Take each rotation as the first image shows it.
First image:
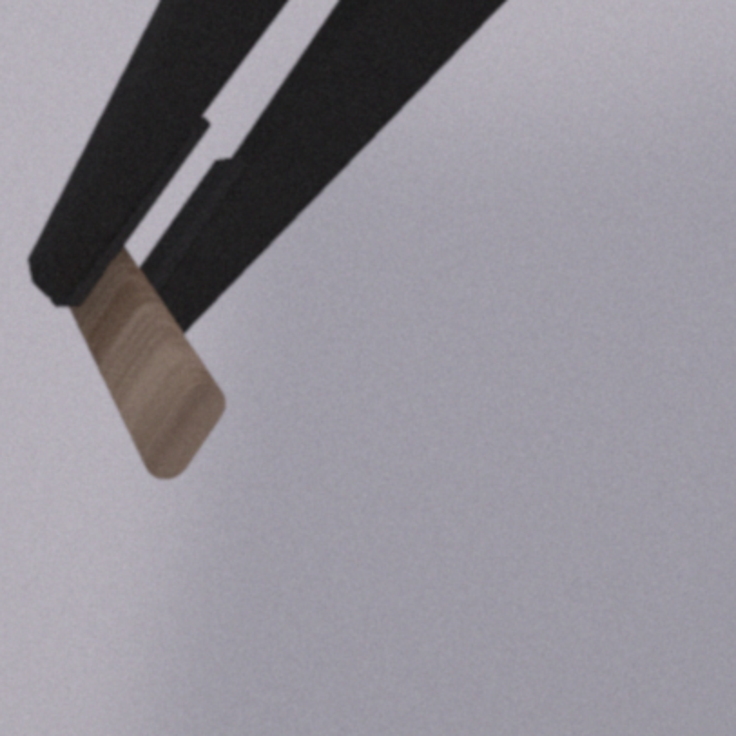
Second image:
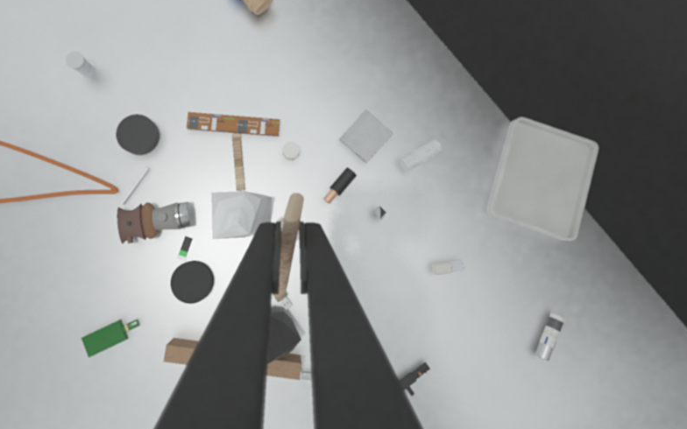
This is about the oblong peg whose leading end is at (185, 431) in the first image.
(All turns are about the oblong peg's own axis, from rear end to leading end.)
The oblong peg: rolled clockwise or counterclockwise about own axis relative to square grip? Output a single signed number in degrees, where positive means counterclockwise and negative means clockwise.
14
